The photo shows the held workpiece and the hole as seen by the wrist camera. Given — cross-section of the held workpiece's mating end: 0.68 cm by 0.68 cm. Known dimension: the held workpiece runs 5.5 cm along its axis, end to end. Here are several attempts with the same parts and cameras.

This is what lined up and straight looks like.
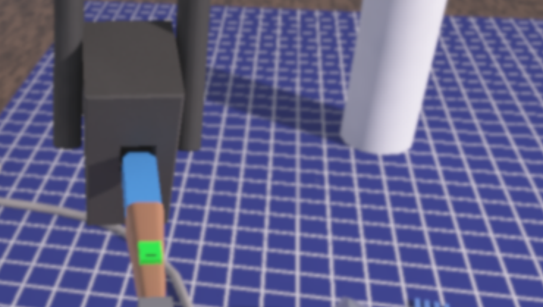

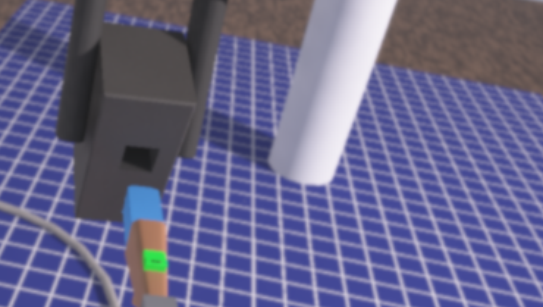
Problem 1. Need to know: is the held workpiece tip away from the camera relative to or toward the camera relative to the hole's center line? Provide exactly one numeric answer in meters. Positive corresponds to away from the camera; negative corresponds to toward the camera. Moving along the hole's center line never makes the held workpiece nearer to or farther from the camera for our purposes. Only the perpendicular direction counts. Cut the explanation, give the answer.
0.0051
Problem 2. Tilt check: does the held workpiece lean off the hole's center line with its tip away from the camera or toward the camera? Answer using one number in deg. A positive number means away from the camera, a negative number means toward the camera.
13

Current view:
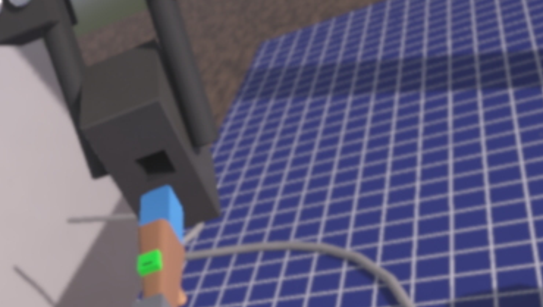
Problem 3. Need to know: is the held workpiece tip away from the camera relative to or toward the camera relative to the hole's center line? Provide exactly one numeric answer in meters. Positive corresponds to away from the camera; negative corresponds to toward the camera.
-0.0008
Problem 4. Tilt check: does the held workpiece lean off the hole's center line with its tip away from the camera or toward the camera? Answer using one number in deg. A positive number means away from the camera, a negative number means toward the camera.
8

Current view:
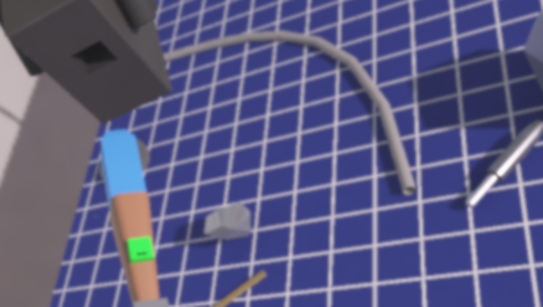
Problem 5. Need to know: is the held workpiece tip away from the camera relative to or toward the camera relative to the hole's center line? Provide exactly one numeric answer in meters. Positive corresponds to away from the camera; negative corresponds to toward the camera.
-0.0004
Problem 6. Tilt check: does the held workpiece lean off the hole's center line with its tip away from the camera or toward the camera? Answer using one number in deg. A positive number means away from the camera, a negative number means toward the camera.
0

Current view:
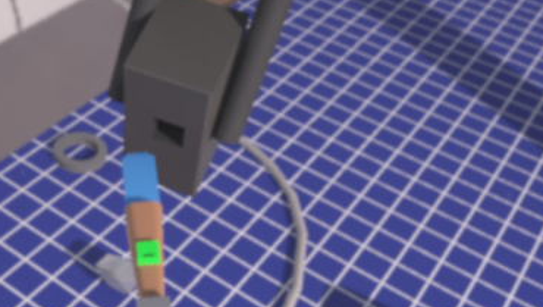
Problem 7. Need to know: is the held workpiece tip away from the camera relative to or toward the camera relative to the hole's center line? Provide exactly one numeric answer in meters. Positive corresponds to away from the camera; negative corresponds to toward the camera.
-0.0040
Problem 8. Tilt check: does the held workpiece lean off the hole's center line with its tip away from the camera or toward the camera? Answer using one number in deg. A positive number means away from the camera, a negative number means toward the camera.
16

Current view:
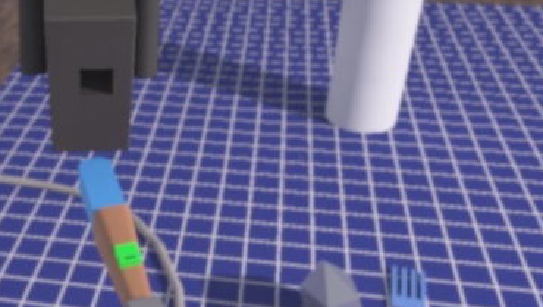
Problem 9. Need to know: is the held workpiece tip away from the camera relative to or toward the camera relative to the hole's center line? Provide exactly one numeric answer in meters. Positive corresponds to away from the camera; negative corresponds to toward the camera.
0.0028
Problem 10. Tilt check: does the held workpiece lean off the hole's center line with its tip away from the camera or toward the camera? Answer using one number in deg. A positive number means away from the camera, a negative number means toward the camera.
0

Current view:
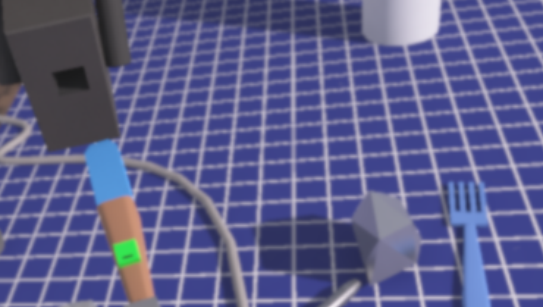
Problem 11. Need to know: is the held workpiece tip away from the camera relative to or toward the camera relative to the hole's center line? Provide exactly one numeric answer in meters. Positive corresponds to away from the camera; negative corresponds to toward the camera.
-0.0053
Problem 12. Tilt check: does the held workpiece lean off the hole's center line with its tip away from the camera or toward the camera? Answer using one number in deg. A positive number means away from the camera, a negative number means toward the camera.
-4

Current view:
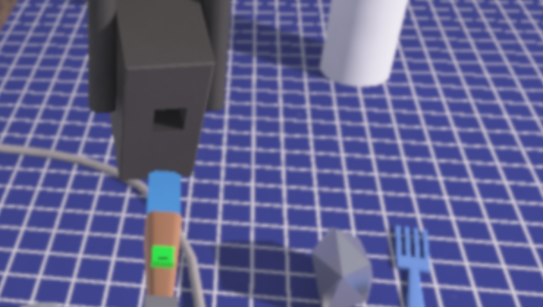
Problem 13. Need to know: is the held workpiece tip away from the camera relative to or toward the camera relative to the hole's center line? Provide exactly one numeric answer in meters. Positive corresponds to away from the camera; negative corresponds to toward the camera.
-0.0024
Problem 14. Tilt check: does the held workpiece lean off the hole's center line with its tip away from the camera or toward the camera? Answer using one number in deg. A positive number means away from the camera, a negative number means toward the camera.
15
